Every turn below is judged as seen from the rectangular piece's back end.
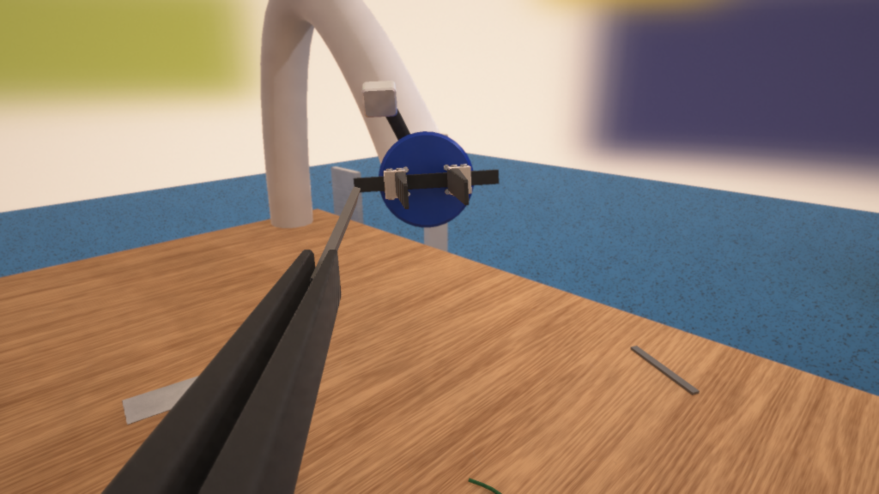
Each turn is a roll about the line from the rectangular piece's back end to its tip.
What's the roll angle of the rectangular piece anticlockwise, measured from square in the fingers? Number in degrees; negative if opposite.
-17

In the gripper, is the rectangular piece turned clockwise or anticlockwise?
Clockwise
